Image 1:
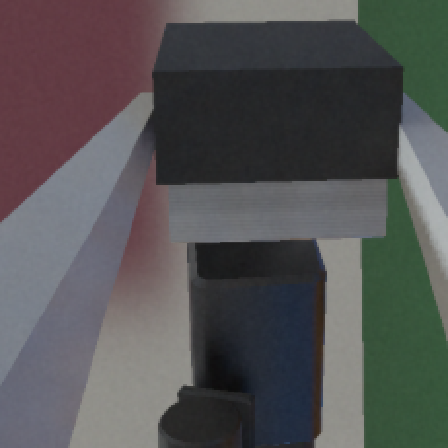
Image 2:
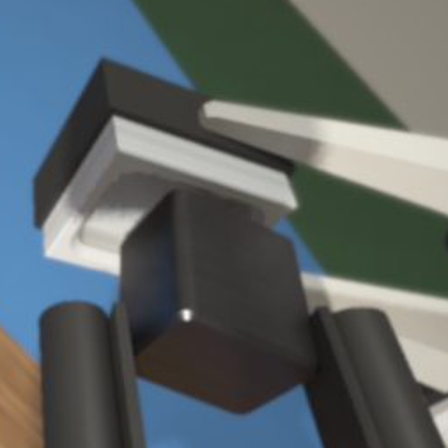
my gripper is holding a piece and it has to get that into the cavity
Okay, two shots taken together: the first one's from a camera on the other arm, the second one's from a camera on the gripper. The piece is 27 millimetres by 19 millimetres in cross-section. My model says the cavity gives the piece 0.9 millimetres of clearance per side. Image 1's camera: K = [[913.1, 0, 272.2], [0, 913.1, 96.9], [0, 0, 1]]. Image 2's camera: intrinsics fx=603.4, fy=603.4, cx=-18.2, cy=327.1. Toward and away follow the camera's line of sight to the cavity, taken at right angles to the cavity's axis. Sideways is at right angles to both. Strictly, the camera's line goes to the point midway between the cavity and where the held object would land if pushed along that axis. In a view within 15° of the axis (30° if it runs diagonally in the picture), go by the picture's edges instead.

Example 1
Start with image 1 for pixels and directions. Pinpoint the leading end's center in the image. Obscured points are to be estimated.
(251, 230)
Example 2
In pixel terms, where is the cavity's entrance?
(269, 195)
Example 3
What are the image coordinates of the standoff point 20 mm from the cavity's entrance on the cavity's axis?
(270, 314)
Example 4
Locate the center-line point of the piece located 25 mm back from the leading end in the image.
(252, 369)
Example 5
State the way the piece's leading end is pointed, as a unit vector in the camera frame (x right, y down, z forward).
[0.01, -0.93, -0.36]
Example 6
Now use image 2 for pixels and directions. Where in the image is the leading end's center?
(203, 243)
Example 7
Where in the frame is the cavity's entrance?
(164, 233)
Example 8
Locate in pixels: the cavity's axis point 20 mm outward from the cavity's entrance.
(181, 317)
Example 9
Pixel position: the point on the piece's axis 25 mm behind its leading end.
(214, 351)
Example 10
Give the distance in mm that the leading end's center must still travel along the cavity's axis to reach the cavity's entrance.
3 mm
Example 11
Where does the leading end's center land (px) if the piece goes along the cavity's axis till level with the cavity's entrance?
(200, 230)
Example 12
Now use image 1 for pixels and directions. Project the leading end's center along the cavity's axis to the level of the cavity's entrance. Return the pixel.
(251, 209)
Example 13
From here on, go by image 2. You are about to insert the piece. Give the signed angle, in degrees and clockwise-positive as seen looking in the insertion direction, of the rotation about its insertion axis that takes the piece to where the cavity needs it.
-2.8°
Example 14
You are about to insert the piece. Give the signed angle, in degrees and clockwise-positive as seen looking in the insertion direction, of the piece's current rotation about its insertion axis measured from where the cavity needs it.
+2.8°
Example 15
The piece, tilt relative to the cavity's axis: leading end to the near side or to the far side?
far side
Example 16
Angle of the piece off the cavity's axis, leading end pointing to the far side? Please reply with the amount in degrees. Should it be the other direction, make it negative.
5.4
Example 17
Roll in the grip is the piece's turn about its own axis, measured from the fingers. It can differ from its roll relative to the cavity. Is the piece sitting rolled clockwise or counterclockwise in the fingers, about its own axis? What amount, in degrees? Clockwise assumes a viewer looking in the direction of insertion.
clockwise, 22.1 degrees
